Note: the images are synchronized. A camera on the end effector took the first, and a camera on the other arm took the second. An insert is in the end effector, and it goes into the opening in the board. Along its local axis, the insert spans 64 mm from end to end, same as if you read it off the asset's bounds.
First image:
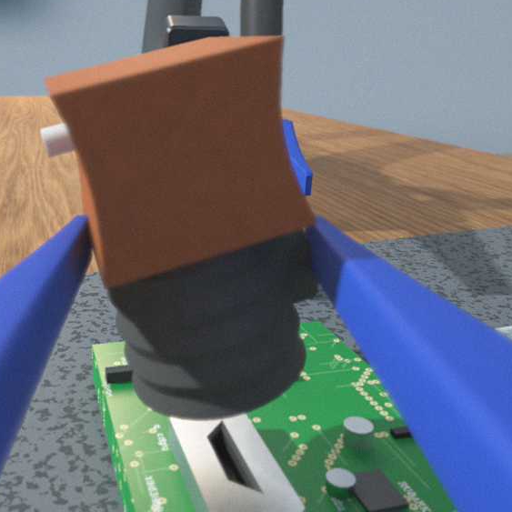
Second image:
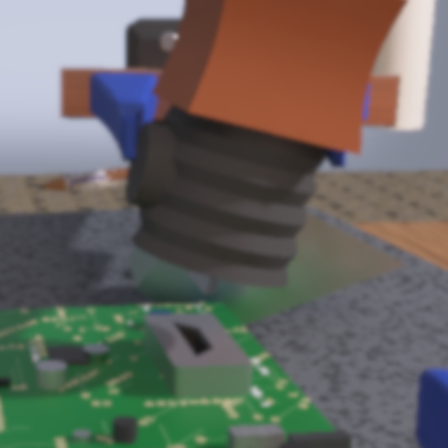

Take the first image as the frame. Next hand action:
Swing the insert's back end 13° right and 5° away from the camera, pivoting on its tip. Move the insert 1.4 mm right and 3.5 mm toward the camera. Then push it straight in.
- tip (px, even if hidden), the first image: [223, 384]
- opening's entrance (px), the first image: [228, 455]
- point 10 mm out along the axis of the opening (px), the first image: [230, 408]
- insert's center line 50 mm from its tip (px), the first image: [164, 140]
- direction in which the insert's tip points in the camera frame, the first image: [0.22, 0.94, 0.27]
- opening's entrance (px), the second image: [194, 337]
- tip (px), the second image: [201, 285]
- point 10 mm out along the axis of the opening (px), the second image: [196, 293]
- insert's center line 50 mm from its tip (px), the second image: [269, 47]
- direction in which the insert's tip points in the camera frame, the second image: [-0.25, 0.94, 0.24]
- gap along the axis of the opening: 12.9 mm
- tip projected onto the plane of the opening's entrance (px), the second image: [199, 343]
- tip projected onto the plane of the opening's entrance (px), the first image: [222, 444]
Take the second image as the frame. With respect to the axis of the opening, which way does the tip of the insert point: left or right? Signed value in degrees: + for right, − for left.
-13
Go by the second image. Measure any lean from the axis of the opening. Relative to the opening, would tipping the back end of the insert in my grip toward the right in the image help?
No
